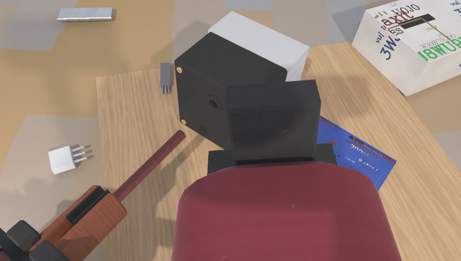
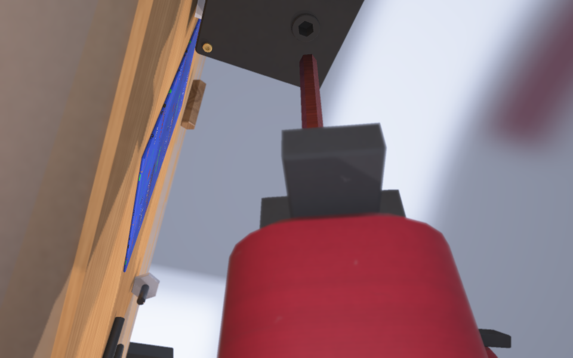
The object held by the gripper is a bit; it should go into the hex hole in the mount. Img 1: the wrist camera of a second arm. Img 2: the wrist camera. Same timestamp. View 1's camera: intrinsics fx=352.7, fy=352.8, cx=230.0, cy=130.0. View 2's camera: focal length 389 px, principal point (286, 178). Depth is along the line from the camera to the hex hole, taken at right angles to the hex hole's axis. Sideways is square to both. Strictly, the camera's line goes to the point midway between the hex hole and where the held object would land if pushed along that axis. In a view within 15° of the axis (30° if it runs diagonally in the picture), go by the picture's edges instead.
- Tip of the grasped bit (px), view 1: (182, 133)
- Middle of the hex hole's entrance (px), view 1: (213, 104)
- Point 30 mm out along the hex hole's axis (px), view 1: (183, 133)
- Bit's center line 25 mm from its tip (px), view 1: (153, 161)
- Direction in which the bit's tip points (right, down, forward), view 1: [0.57, -0.63, 0.52]
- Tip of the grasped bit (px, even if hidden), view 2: (307, 60)
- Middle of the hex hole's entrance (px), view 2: (305, 28)
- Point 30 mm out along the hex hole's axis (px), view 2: (308, 62)
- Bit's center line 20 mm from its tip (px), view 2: (309, 89)
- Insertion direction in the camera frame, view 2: [0.00, -0.71, 0.70]
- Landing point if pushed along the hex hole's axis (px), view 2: (305, 27)
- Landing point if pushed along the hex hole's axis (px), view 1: (212, 104)
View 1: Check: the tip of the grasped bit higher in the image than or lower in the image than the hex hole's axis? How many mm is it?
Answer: 0 mm
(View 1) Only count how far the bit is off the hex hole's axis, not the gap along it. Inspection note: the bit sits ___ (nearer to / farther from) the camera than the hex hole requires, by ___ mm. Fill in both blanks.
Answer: Farther from, 1 mm
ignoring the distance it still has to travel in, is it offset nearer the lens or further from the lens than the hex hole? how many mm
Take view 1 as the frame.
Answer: further from the lens, 1 mm
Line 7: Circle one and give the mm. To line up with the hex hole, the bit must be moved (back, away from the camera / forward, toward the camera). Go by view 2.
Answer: Back, away from the camera, 1 mm
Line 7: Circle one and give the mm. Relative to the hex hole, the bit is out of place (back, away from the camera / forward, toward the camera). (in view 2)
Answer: Forward, toward the camera, 1 mm
